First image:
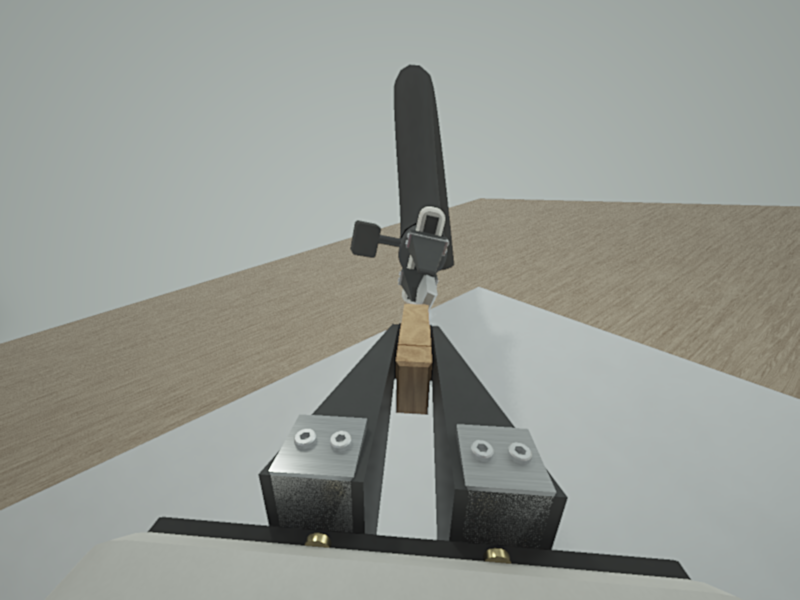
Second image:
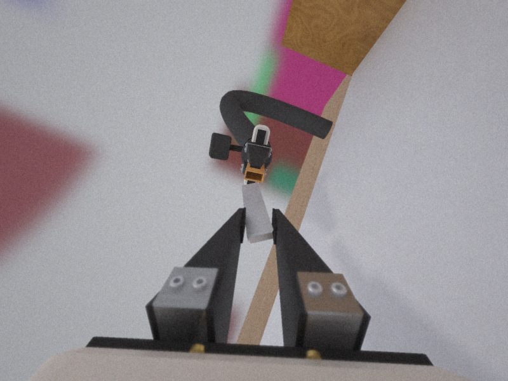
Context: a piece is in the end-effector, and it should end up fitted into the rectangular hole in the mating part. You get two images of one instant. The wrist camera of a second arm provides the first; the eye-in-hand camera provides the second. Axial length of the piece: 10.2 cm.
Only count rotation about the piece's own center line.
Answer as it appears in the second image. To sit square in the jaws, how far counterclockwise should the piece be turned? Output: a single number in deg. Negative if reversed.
-12
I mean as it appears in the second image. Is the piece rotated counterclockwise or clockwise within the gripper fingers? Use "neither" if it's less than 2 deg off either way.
counterclockwise
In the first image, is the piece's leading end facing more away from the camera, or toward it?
toward
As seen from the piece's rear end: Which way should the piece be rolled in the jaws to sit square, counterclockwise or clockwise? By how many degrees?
12 deg clockwise
